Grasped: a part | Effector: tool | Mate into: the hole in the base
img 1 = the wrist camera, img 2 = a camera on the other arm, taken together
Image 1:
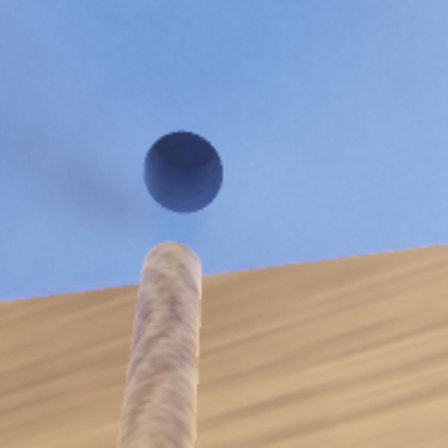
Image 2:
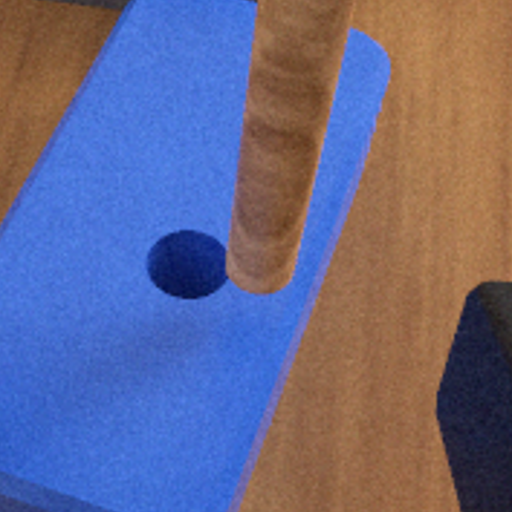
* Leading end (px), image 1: (172, 270)
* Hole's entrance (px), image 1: (183, 173)
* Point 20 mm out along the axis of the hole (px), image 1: (176, 246)
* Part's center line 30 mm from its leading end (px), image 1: (159, 409)
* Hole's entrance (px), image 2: (188, 264)
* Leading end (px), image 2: (259, 265)
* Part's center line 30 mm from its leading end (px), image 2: (300, 34)
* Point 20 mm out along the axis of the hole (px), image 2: (197, 138)
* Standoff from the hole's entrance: 7.2 mm
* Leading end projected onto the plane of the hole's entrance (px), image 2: (252, 304)
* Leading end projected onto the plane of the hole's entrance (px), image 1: (174, 245)
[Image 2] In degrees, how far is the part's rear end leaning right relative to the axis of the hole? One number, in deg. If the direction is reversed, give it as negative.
0
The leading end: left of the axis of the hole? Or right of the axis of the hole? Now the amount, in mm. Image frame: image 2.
Right, 7.6 mm
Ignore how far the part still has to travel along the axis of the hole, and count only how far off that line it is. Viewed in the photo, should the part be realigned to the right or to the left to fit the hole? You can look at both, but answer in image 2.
Left
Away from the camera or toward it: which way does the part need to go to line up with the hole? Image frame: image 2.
away
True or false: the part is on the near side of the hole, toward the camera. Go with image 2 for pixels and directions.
True
